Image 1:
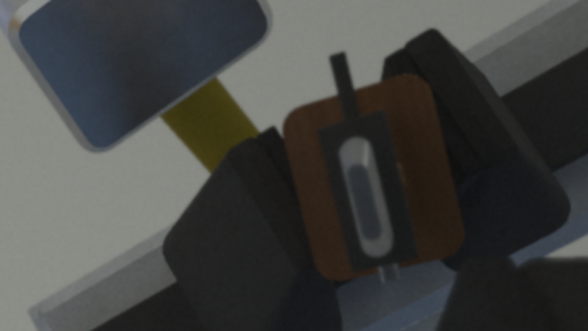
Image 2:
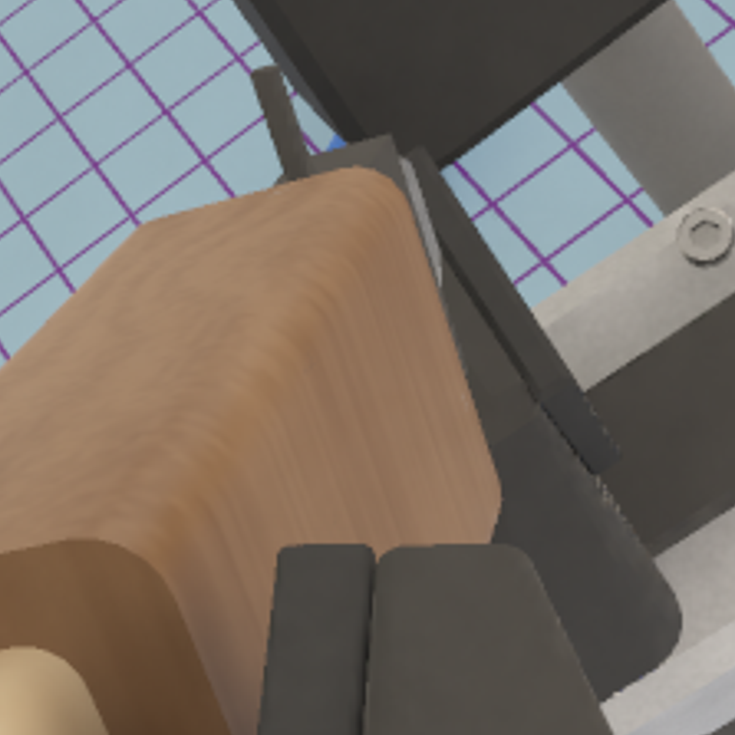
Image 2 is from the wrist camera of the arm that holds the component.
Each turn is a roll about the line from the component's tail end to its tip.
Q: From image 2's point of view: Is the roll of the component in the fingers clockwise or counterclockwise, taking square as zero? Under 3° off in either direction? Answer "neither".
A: counterclockwise
